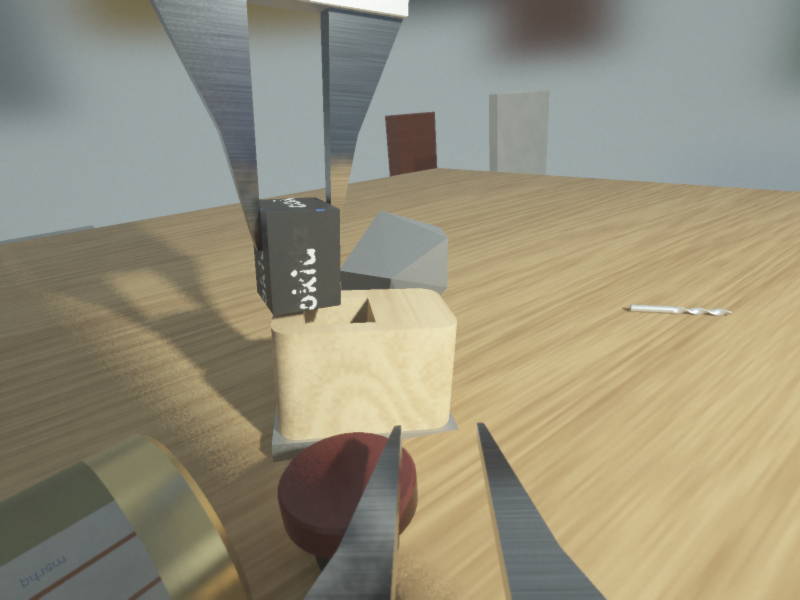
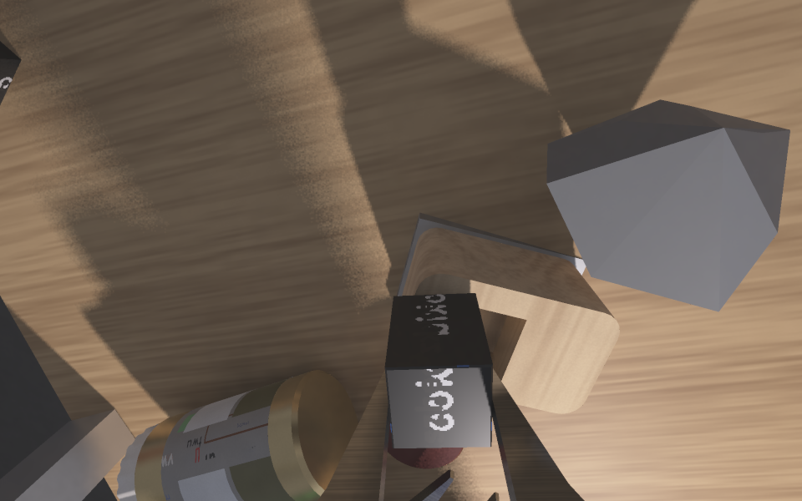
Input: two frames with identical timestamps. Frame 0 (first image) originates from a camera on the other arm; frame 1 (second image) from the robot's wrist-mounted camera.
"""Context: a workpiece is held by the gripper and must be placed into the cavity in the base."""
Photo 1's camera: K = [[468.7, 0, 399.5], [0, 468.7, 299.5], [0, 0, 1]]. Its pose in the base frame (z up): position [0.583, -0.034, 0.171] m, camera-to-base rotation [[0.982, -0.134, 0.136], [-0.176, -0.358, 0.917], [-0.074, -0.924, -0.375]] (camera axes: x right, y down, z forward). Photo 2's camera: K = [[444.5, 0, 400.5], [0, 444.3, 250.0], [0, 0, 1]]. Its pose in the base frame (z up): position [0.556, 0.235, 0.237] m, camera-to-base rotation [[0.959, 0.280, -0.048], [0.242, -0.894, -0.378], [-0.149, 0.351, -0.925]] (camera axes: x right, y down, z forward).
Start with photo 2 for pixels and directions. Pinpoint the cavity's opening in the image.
[475, 343]
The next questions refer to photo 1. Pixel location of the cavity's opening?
[338, 310]
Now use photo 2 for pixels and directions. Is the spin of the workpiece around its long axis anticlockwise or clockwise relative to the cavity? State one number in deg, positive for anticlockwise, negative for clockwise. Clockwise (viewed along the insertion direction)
17.8
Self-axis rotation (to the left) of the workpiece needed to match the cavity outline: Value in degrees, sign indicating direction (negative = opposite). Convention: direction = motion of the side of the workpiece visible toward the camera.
-17.8
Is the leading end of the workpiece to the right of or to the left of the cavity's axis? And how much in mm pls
left, 13.5 mm
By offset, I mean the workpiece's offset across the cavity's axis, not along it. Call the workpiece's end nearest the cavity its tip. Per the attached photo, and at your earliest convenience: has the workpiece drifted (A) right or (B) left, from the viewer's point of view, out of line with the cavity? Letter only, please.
B
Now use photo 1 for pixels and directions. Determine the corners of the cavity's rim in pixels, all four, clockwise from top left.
[303, 299], [367, 297], [375, 322], [303, 325]
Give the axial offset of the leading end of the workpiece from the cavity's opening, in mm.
3.8 mm
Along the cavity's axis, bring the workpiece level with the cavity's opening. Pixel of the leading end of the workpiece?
[298, 307]
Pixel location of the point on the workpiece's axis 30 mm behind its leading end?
[294, 229]
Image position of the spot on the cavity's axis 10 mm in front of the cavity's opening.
[337, 287]
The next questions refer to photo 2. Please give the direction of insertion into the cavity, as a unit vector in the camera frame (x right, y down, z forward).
[0.04, -0.38, 0.92]
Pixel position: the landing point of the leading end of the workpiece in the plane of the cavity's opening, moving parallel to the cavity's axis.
[435, 323]
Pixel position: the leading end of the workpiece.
[435, 328]
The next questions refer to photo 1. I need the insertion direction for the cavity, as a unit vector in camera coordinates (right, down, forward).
[-0.03, 0.93, 0.36]
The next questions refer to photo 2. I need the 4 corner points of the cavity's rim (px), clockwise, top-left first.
[449, 301], [526, 319], [500, 382], [427, 365]
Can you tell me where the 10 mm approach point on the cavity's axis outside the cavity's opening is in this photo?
[479, 360]
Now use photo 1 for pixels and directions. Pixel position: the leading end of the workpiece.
[298, 299]
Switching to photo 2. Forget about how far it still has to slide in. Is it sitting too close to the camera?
Yes
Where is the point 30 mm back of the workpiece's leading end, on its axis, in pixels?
[438, 385]
